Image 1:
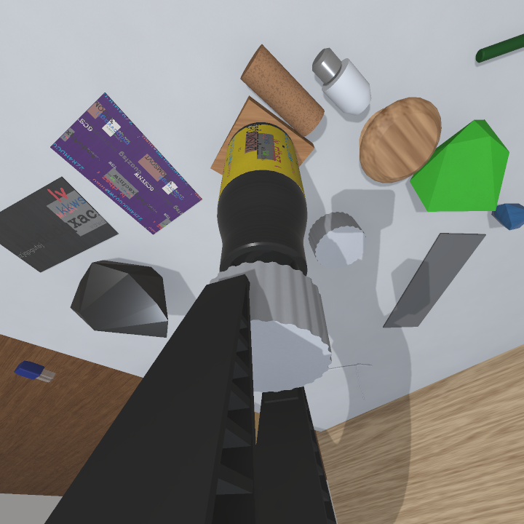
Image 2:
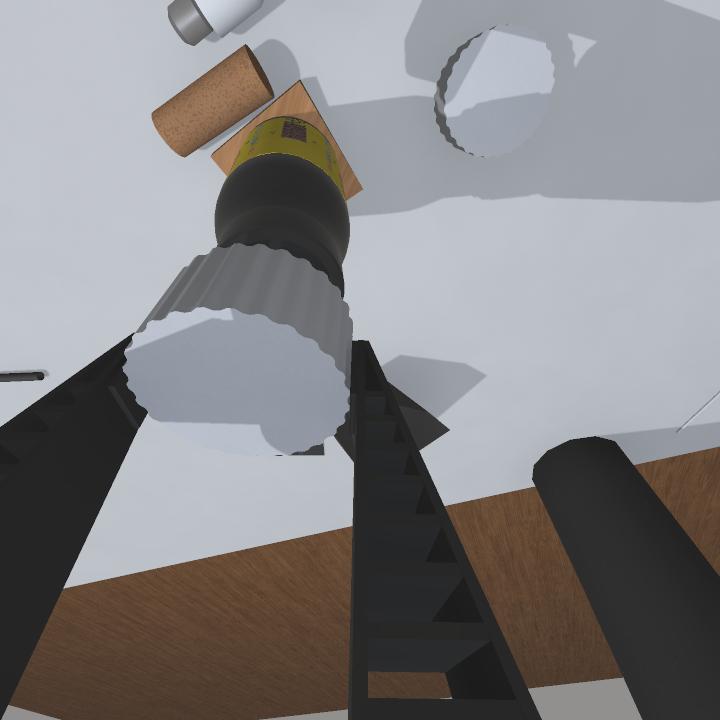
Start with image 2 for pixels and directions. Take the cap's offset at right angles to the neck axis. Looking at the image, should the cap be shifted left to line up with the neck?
No
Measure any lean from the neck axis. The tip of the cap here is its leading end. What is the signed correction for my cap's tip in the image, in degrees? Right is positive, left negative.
-7°
